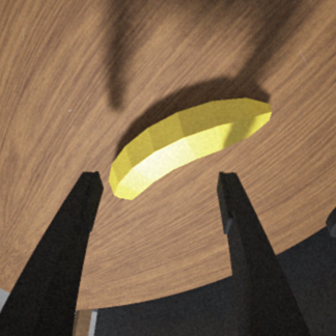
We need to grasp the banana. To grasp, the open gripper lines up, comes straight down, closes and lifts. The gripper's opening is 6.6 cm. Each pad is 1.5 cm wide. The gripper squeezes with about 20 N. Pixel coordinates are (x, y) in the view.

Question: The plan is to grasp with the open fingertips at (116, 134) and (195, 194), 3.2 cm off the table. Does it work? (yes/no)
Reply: no
